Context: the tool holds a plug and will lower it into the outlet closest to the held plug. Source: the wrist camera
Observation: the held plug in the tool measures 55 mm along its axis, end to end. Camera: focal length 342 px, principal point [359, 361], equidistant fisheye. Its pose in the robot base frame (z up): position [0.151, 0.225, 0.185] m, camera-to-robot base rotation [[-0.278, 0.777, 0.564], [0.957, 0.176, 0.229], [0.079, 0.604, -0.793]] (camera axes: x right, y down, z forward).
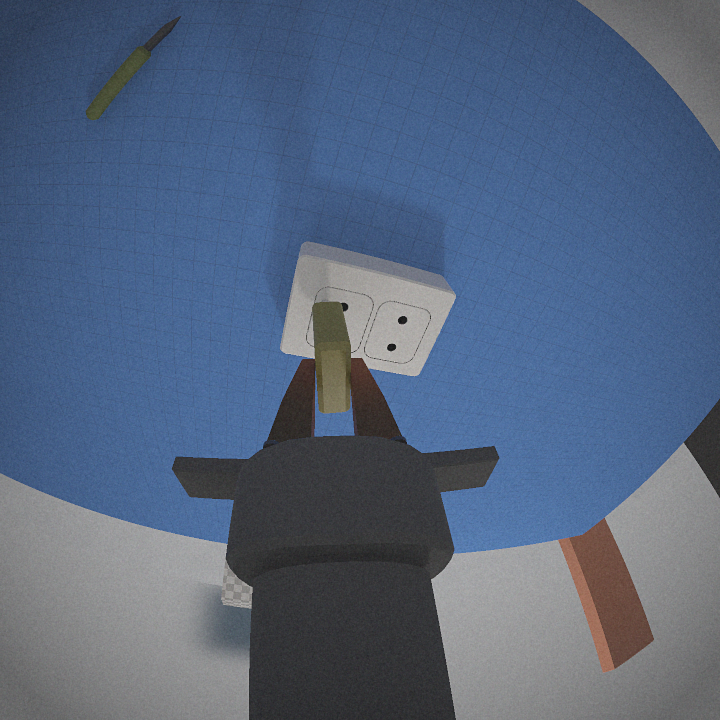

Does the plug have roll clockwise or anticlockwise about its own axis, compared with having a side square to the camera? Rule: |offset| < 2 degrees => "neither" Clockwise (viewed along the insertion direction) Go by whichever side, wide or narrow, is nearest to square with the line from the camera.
Clockwise
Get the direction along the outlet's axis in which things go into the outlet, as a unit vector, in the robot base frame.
[0.00, 0.00, -1.00]
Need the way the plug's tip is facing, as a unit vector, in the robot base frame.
[0.02, -0.06, -1.00]
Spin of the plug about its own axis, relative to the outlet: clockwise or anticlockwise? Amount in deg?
Anticlockwise, 15 degrees
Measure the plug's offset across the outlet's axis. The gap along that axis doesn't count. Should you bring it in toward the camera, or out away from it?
Out away from it
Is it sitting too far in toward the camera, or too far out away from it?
Too far in toward the camera
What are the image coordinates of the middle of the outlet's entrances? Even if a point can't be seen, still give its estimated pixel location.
[338, 322]
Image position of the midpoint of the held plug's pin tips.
[325, 318]
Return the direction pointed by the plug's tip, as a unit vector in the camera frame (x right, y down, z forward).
[-0.14, -0.60, 0.79]
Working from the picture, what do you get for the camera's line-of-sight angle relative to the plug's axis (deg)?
30 degrees
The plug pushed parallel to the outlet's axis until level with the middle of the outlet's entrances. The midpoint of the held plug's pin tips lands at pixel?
[325, 317]
